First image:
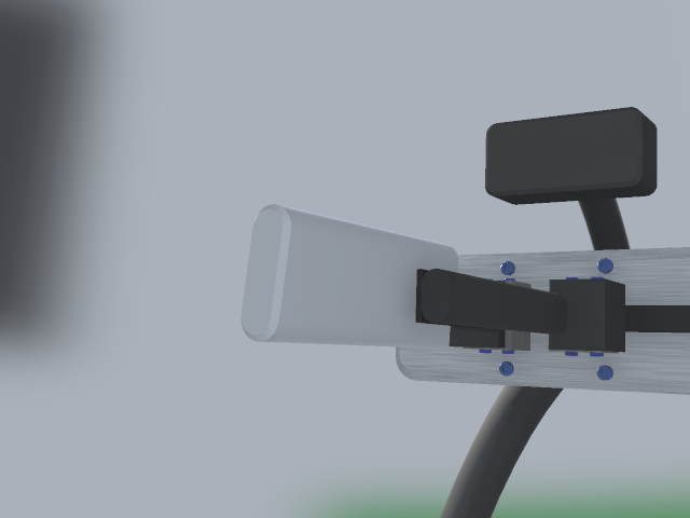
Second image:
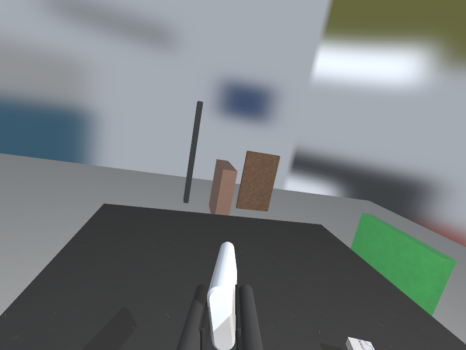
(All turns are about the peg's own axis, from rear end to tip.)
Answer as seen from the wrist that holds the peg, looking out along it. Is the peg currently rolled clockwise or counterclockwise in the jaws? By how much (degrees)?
Counterclockwise, 7°
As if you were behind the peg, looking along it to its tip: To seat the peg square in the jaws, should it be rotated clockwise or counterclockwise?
Clockwise
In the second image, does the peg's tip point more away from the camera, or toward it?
Away
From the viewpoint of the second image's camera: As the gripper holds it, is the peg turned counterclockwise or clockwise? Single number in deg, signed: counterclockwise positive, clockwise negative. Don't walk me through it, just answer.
7
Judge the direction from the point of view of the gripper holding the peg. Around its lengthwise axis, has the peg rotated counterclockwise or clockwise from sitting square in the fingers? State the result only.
Counterclockwise
